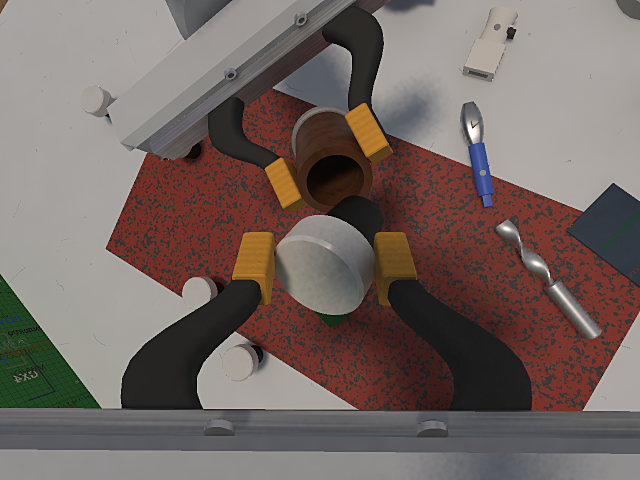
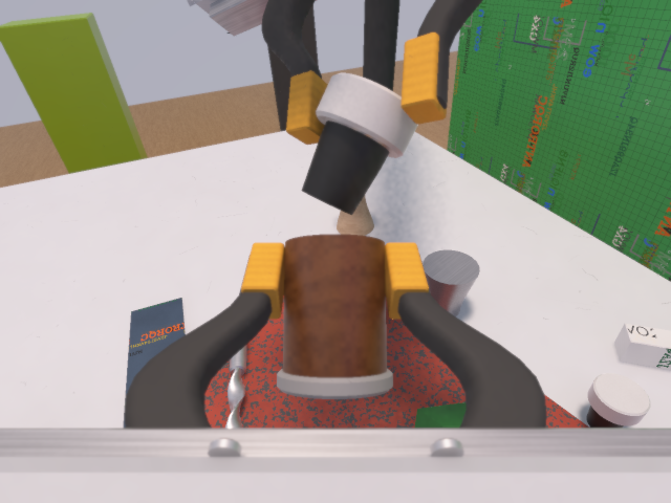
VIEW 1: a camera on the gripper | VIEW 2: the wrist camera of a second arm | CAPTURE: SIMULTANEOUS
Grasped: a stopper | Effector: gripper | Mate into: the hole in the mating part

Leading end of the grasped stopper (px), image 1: [359, 217]
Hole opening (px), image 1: [335, 181]
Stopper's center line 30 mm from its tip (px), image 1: [321, 270]
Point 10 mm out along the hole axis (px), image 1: [338, 195]
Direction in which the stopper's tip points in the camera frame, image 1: [0.45, -0.57, 0.69]
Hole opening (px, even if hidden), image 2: [334, 243]
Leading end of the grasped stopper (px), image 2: [326, 202]
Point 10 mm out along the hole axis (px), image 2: [334, 209]
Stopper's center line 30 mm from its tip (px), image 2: [370, 110]
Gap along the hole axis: 14 mm
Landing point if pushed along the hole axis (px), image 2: [326, 249]
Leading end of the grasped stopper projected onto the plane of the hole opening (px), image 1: [353, 196]
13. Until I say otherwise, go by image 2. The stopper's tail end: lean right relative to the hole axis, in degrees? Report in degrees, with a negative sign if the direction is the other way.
26
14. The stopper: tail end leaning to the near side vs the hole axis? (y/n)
Yes
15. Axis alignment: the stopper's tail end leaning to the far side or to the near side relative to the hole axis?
Near side
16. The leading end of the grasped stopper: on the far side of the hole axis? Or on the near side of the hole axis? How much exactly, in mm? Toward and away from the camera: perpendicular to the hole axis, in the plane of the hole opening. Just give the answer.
Far side, 9 mm
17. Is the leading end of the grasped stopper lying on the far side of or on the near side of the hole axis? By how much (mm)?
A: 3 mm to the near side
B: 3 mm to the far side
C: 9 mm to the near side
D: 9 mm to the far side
D
